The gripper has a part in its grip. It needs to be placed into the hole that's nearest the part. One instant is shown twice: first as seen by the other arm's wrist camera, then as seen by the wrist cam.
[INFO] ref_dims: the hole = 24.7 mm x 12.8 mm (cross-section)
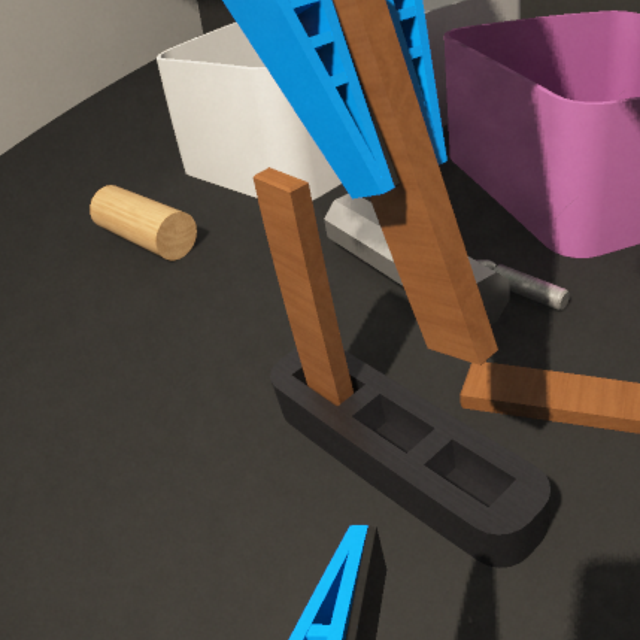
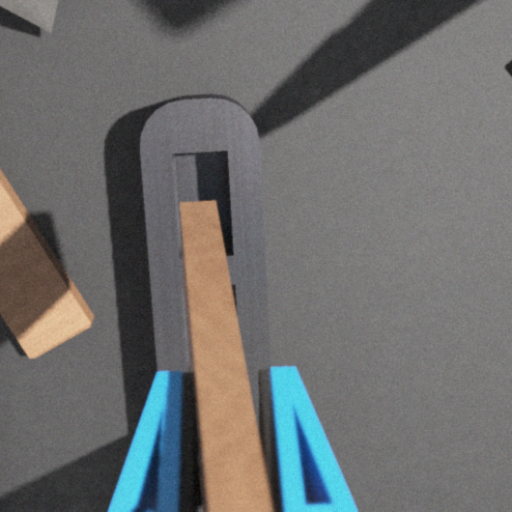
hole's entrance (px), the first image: (469, 471)
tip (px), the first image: (463, 351)
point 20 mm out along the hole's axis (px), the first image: (465, 425)
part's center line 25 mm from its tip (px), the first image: (430, 262)
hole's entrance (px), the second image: (203, 205)
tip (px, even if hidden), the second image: (199, 245)
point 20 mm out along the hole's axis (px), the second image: (201, 222)
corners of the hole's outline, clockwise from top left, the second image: (171, 153), (227, 150), (233, 255), (179, 258)
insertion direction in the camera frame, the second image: [-0.02, -0.21, 0.98]
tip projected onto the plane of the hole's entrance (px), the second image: (202, 200)
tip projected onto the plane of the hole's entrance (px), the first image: (472, 474)

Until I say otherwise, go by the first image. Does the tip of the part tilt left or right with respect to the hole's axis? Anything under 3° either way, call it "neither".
right

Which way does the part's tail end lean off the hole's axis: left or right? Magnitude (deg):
13° left

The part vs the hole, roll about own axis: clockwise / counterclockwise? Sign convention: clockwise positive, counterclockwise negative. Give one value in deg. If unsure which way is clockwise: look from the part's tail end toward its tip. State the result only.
1

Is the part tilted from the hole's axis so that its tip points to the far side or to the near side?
near side

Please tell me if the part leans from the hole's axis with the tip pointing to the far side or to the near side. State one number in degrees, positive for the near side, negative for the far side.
8

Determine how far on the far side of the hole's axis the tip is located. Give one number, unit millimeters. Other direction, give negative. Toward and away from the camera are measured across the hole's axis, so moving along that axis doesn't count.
-0.9

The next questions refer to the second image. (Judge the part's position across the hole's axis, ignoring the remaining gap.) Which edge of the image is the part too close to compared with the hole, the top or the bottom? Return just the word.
top

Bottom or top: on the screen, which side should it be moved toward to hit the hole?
bottom
